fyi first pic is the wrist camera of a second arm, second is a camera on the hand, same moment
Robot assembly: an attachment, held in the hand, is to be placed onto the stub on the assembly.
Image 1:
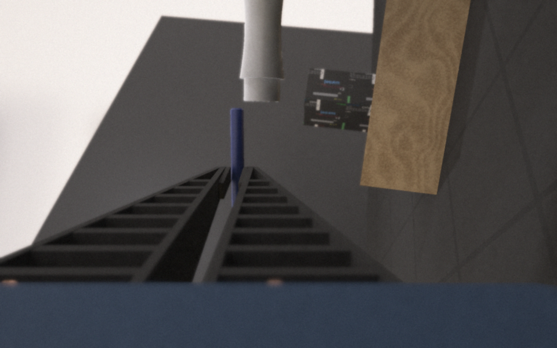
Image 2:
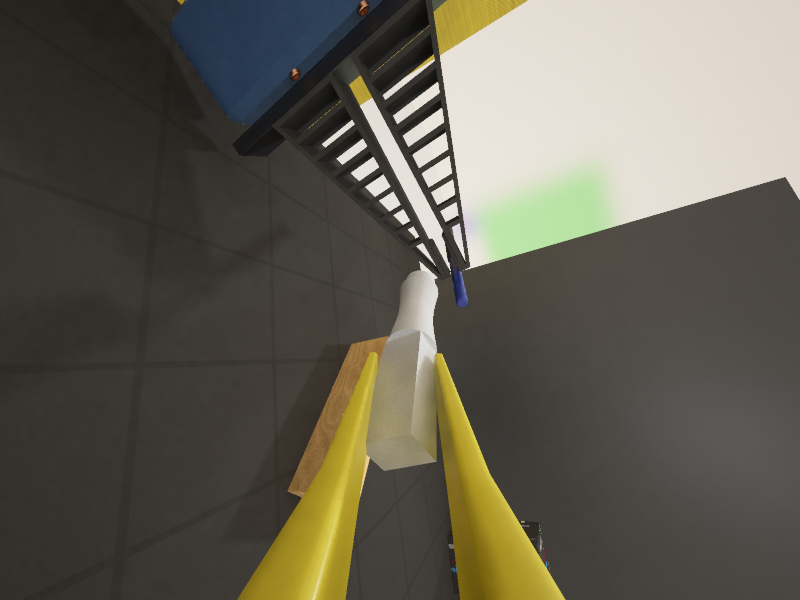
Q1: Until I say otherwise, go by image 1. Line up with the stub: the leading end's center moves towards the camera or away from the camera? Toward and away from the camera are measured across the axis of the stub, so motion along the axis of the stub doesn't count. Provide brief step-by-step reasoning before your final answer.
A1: Image 1: leading end at (261, 101), stub at (237, 108)
Image 2: leading end at (420, 283), stub at (462, 303)
Let g be the gap along the axis, d the offset away from image 1's camera, and s the offset to the right in image 1
s ≈ 9.8 mm
In image 1 it looks 2.6 mm out along the axis: 1.0 g - 0.07 d = 2.6
In image 2 it looks -12.4 mm out along the axis: 0.61 g + 0.74 d + 0.27 s = -12.4
Solving: g = 1.1 mm, d = -21.2 mm
Answer: away

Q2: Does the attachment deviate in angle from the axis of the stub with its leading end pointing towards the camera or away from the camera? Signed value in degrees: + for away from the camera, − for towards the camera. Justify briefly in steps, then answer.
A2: Leading end at (261, 101)
30 mm back along its center line: (263, 15)
If it were straight, that would be at (261, 17)
The difference has a component of 2.4 px towards the camera
At about 0.92 px/mm, that's 2.4 / 0.92 = 2.6 mm
Its tail end leans asin(2.6 / 30) = 5° that way, so its leading end points away from the camera
Answer: 5

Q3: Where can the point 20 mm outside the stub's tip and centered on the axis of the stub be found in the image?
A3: (236, 60)

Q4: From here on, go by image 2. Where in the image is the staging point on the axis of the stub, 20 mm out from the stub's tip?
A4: (468, 332)

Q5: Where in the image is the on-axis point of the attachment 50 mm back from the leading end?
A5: (408, 364)

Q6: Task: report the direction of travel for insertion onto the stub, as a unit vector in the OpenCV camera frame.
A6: [0.06, -0.59, 0.81]

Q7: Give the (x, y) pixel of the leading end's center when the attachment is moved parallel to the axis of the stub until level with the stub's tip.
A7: (420, 282)

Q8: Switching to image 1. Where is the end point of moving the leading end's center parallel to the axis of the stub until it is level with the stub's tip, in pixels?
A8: (261, 104)

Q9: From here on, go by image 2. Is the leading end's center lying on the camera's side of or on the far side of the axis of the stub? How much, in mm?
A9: camera's side, 14.5 mm

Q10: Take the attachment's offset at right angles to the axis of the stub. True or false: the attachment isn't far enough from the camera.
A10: True
